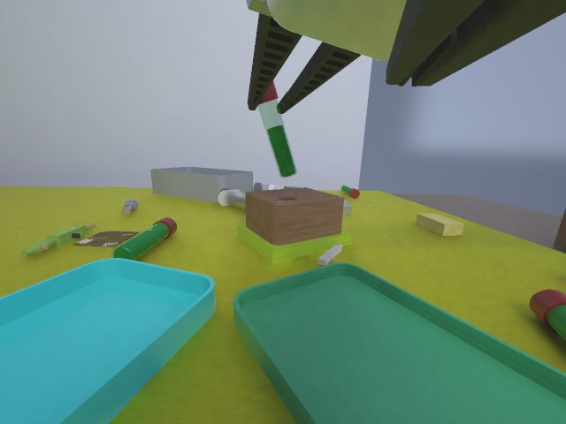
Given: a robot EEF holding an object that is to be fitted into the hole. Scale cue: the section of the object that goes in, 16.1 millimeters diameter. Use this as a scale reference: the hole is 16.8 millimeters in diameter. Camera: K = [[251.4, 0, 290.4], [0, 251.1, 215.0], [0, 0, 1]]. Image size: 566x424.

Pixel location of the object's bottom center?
(288, 174)
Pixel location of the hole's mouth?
(287, 198)
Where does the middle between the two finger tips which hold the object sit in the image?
(265, 108)
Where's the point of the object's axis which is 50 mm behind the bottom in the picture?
(272, 118)
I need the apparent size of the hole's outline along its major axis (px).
18 px
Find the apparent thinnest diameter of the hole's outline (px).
3 px
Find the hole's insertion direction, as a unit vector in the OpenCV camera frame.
[-0.04, 0.97, 0.26]
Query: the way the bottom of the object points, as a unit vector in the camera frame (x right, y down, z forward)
[0.28, 0.86, 0.43]
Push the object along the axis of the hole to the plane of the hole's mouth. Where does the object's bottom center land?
(288, 198)
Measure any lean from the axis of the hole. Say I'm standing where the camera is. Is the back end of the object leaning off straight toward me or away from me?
Toward
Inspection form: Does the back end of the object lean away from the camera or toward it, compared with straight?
The back end leans 11.9° toward the camera.
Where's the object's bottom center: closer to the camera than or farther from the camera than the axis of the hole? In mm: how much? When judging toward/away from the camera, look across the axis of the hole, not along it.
Unclear from this view: somewhere between 12.0 mm closer and 9.0 mm farther. I'd look again from closer, or from another side.
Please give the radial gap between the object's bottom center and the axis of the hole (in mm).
2.2 mm
